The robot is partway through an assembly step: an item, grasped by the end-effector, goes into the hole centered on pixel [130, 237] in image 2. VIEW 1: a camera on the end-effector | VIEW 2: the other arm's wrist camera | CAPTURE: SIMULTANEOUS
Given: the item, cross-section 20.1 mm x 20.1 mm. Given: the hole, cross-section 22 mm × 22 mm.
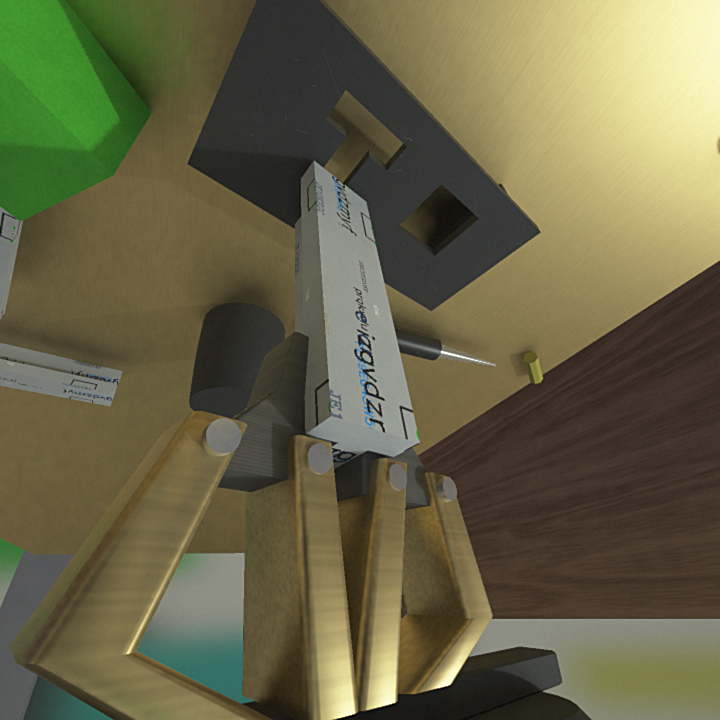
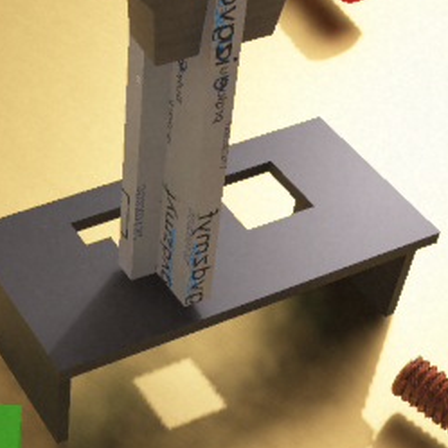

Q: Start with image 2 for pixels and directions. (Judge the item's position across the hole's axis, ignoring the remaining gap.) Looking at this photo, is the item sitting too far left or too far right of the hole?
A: It's sitting too far right.

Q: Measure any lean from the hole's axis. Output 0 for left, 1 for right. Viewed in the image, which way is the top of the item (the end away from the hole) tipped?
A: 0

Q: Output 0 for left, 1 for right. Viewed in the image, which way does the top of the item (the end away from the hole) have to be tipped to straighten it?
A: 1

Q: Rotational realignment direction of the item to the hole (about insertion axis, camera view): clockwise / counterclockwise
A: counterclockwise

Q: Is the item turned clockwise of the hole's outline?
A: Yes.

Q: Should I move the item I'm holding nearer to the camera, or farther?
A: I should move it farther.

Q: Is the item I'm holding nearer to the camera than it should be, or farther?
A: It's nearer than it should be.

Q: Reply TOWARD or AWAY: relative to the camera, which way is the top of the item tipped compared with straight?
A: AWAY
